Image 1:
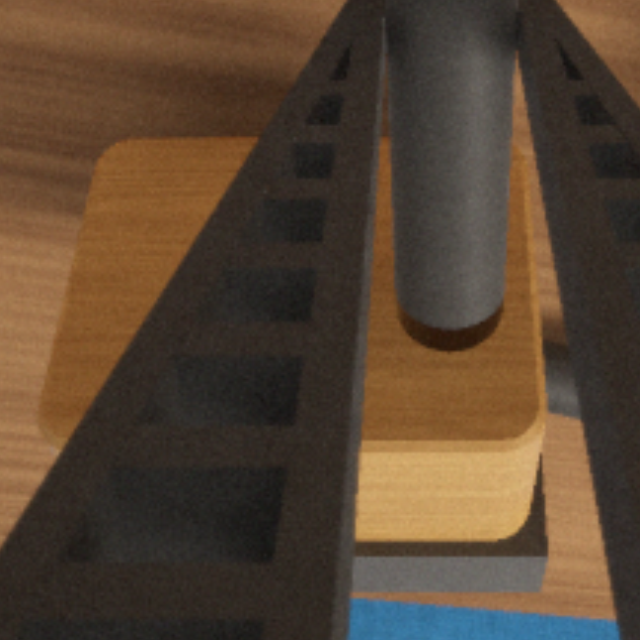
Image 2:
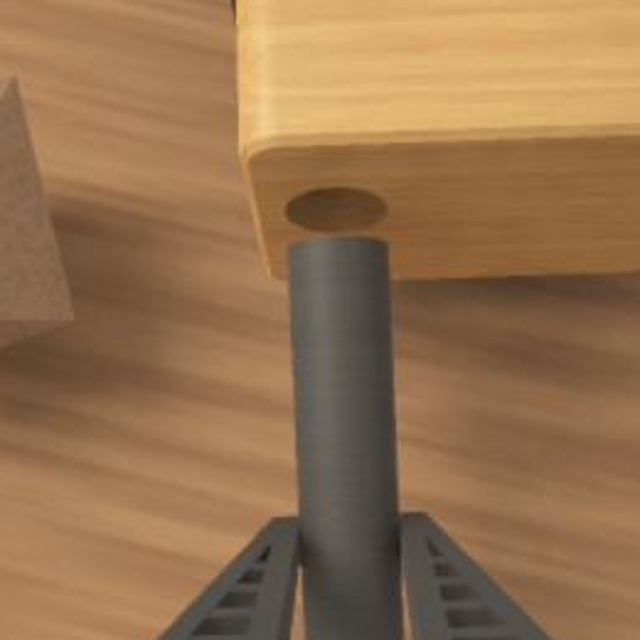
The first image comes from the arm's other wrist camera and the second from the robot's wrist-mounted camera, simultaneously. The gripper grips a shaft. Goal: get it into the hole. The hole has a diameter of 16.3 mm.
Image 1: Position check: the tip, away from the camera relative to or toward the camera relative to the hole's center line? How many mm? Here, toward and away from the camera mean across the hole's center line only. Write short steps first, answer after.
Image 1: tip at (449, 285), hole at (449, 300)
Image 2: tip at (337, 246), hole at (336, 210)
Let g be the gap along the axis, d the offset away from image 1's camera, and s the offset to the right in image 1
s ≈ 0.0 mm
In image 1 it looks 2.2 mm out along the axis: 0.48 g + 0.88 d = 2.2
In image 2 it looks 5.4 mm out along the axis: 0.91 g + 0.42 d - 0.01 s = 5.4
Solving: g = 6.4 mm, d = -1.0 mm
=> Toward, 1.0 mm
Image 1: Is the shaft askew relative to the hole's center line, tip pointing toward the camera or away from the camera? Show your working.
If it were straight, the shaft would be seen about 30° from end-on
It's seen about 42° from end-on
Its rear end leans 42 - 30 = 12° away from the camera, so its tip points toward the camera
=> Toward
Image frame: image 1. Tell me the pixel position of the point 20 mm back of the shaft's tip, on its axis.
(450, 182)
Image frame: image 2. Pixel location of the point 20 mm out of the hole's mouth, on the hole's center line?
(340, 332)
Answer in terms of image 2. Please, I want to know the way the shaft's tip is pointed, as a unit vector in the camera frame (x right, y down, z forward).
[-0.04, -1.00, -0.04]
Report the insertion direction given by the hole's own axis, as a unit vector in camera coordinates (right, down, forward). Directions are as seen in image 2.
[-0.04, -0.98, 0.17]
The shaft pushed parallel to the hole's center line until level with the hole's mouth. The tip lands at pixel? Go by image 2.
(336, 208)
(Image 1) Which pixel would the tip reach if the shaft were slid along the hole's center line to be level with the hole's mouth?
(449, 307)
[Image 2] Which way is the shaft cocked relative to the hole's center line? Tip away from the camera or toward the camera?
Toward
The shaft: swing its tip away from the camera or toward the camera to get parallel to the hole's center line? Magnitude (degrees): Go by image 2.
Away, 12 deg
